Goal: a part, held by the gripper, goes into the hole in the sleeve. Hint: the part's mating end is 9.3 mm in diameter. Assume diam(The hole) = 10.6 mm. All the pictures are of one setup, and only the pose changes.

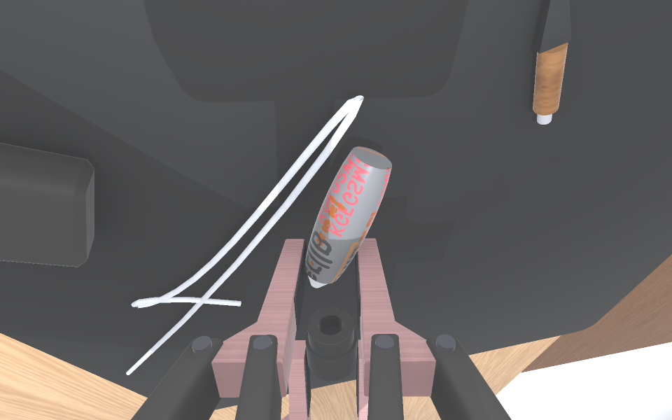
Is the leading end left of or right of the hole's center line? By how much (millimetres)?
left, 5.1 mm

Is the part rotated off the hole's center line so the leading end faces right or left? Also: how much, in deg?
left, 21°

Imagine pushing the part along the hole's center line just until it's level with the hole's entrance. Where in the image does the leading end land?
[318, 324]

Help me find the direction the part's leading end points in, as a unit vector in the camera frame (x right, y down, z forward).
[-0.34, 0.78, 0.52]

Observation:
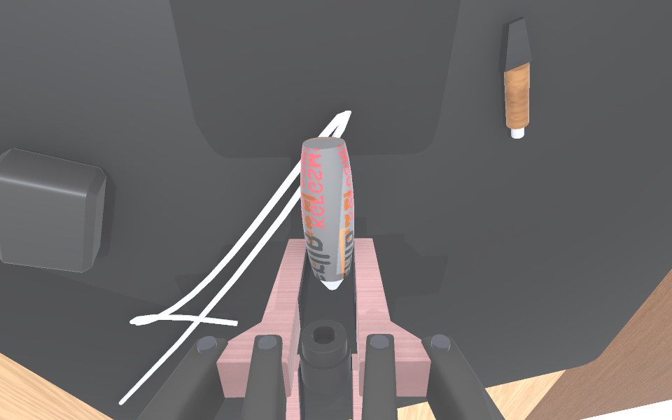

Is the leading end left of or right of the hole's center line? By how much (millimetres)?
right, 4.5 mm

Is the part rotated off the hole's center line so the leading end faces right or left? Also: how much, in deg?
right, 1°

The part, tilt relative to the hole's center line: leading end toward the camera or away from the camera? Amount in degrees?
0°

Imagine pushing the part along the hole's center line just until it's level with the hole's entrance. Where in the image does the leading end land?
[334, 342]

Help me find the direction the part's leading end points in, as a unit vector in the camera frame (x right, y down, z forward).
[0.04, 0.88, 0.46]

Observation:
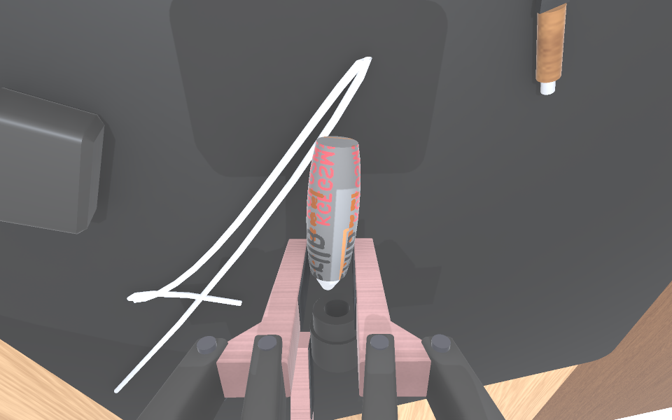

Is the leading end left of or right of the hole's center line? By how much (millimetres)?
left, 3.5 mm

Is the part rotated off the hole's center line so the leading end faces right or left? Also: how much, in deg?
left, 5°

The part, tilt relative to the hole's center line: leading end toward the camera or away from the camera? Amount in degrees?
0°

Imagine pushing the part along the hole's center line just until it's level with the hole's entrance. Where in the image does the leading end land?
[328, 310]

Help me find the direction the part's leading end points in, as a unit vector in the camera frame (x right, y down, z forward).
[-0.07, 0.89, 0.44]

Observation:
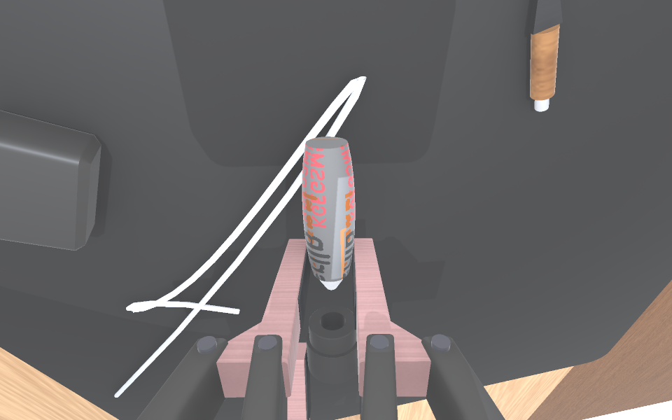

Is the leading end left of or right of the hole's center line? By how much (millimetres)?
0.0 mm

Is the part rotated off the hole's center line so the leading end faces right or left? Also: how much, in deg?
0°

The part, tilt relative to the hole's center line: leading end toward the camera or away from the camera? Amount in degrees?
0°

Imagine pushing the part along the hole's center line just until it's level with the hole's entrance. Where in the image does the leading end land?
[332, 320]

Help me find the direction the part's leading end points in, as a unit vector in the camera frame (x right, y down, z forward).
[0.01, 0.89, 0.46]

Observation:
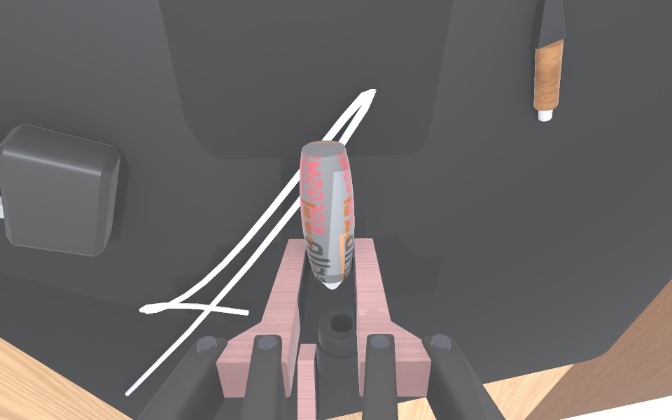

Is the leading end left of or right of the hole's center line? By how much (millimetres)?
left, 3.3 mm

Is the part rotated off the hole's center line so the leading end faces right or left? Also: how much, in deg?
right, 1°

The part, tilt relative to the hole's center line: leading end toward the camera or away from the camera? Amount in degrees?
away, 5°

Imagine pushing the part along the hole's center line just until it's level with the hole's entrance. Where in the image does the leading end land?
[333, 326]

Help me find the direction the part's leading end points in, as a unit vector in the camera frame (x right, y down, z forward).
[0.04, 0.84, 0.54]

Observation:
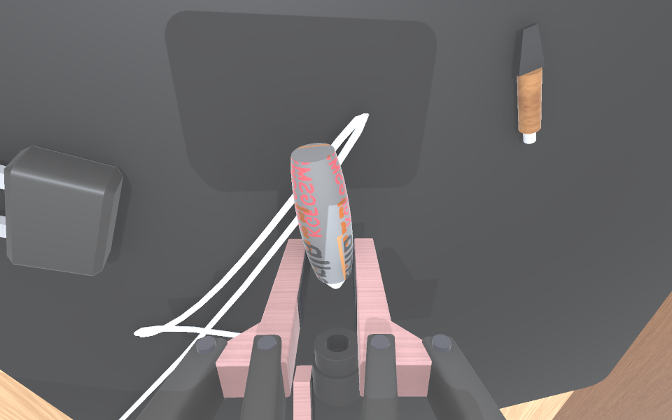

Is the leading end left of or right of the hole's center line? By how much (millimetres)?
0.0 mm

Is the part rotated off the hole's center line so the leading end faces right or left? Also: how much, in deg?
right, 6°

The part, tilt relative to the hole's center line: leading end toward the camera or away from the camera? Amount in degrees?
away, 11°

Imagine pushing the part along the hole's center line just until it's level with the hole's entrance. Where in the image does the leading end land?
[337, 343]

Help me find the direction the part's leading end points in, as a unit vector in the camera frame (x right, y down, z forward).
[0.12, 0.81, 0.57]

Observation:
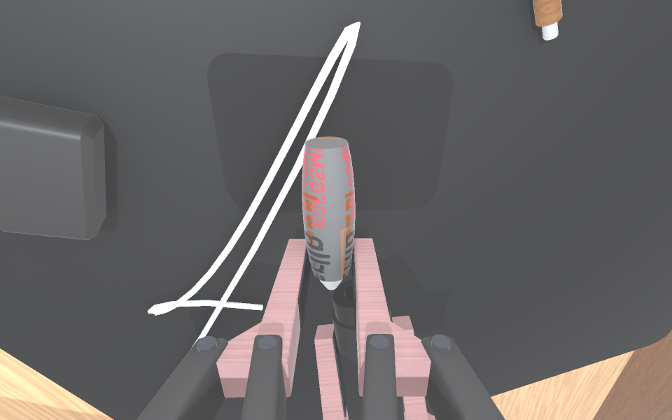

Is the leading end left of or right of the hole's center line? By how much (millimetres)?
left, 9.7 mm

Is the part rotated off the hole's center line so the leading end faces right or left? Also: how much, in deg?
left, 7°

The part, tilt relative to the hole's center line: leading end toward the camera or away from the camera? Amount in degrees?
away, 5°

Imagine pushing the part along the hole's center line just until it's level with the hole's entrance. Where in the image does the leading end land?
[332, 291]

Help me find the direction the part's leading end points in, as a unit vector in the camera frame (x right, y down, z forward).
[0.01, 0.89, 0.46]
